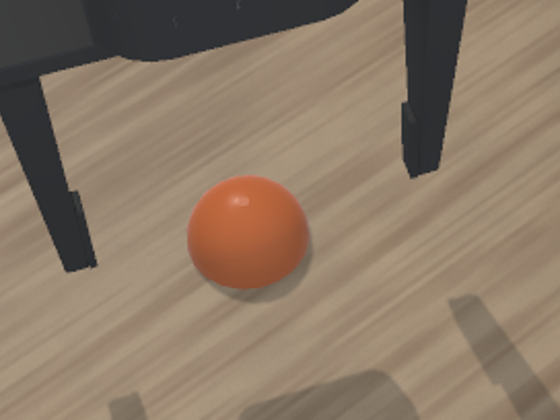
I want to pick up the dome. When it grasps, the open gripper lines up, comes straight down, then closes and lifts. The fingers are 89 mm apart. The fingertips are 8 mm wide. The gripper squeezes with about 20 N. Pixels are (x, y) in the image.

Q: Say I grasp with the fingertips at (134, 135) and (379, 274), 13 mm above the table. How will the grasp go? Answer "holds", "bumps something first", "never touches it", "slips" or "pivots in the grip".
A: slips
